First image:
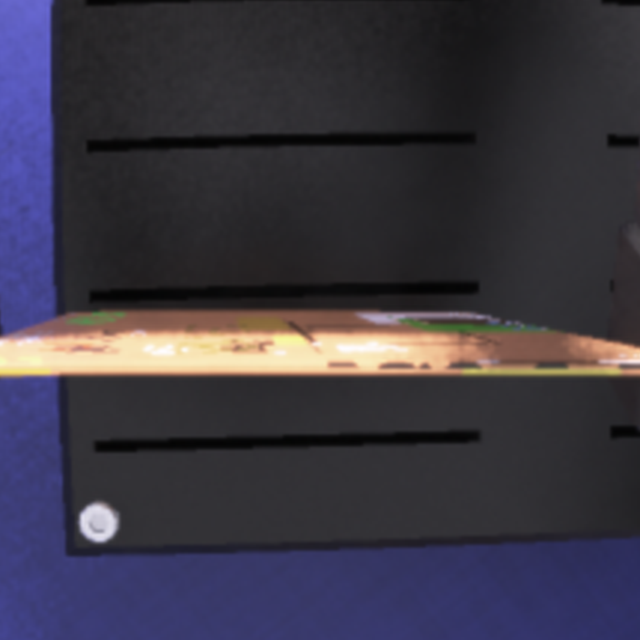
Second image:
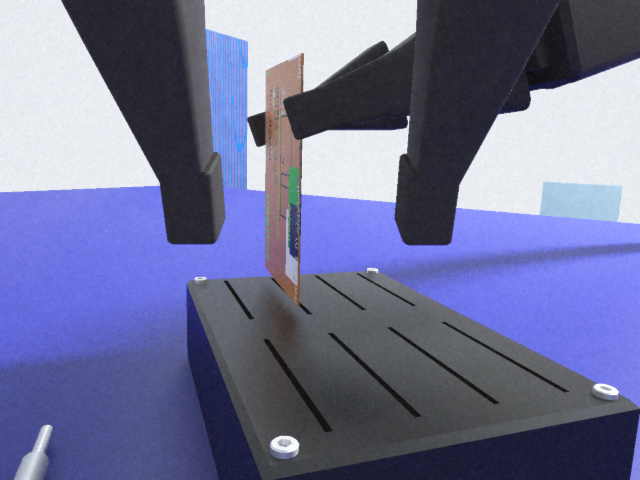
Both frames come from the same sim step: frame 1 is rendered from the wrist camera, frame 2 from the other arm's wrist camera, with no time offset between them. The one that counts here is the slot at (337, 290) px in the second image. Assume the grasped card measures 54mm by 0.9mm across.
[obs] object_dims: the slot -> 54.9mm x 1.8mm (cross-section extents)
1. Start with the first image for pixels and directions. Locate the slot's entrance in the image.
[281, 140]

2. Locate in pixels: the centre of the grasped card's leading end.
[271, 314]

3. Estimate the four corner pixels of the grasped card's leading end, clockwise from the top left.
[84, 311], [456, 312], [456, 318], [84, 318]

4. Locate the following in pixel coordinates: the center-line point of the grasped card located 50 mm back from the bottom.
[294, 336]

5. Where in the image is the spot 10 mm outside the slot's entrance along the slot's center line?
[282, 131]

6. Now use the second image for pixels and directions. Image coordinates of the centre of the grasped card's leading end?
[280, 284]

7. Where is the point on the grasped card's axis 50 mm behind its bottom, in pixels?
[281, 160]

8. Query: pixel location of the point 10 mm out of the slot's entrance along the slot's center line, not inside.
[338, 267]

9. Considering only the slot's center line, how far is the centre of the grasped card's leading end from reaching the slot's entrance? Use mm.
3.5 mm

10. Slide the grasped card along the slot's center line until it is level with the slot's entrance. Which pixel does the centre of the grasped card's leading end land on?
[280, 293]

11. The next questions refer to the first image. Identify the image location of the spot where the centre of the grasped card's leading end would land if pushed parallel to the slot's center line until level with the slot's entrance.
[271, 314]

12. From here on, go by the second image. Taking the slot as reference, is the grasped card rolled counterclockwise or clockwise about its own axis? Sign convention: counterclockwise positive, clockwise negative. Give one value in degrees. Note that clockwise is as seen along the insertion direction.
-2

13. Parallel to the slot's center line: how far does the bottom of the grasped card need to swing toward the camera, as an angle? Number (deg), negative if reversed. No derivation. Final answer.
2

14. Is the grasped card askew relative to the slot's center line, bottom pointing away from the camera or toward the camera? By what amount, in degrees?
Away, 2°

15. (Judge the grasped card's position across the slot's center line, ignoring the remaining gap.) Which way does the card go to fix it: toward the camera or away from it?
Away from the camera, 6.2 mm.

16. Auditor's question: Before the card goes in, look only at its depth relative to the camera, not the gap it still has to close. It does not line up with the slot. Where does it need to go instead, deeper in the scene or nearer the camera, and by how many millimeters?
Deeper in the scene, 6.2 mm

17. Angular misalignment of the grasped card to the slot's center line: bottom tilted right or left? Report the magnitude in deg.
0°

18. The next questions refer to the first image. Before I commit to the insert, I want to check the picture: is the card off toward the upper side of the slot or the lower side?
It's off toward the lower side in the picture.
